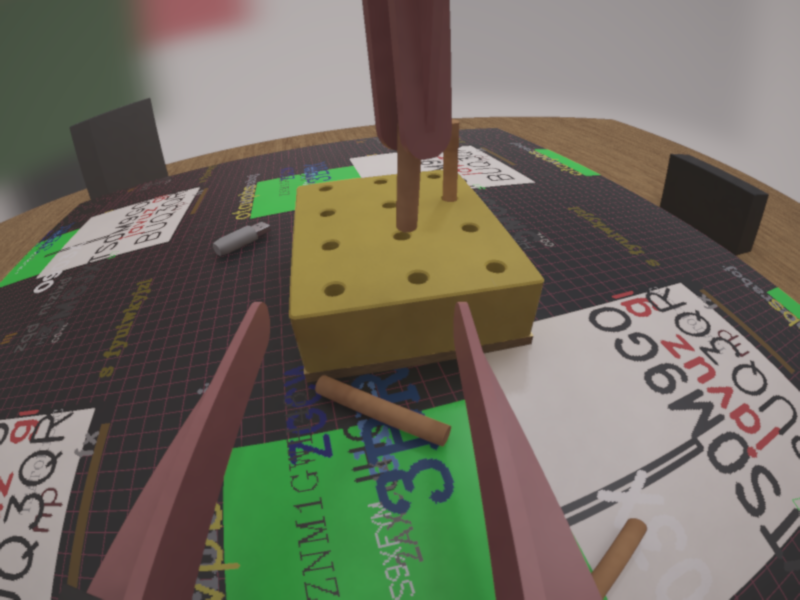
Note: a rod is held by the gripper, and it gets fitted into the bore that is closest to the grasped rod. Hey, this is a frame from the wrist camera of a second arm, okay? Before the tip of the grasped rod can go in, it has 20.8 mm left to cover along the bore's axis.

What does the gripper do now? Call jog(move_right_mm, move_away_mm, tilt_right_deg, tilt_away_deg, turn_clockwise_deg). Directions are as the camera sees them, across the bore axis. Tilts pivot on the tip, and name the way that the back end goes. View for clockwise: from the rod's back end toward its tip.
jog(3.7, -1.9, -3, 7, 0)
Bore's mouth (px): (417, 276)
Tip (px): (406, 225)
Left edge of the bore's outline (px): (407, 276)
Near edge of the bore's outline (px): (418, 283)
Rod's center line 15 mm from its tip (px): (408, 189)
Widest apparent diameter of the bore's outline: 21 px
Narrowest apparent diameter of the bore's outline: 12 px
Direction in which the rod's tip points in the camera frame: [-0.01, 0.67, 0.74]
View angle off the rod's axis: 53.3°
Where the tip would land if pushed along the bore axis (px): (407, 273)
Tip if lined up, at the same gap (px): (417, 228)
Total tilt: 8.1°
